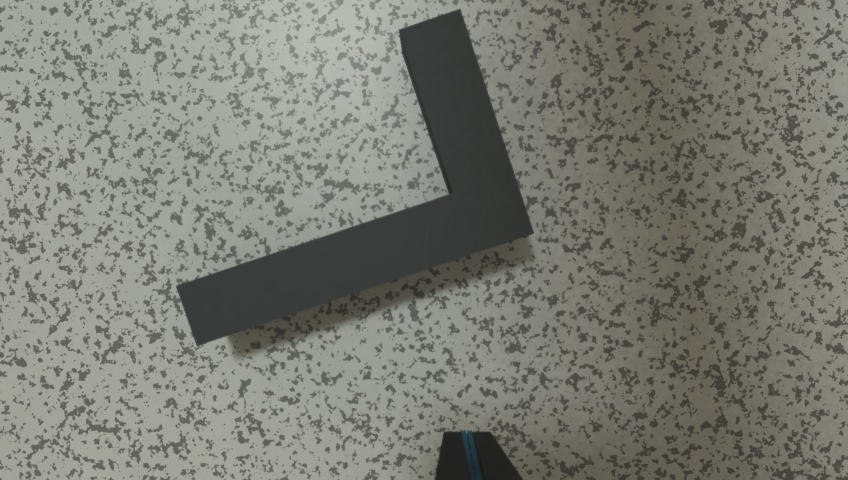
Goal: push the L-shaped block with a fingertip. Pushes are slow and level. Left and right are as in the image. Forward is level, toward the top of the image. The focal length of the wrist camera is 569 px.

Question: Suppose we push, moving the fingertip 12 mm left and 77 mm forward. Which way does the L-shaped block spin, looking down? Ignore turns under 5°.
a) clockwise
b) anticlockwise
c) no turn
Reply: b
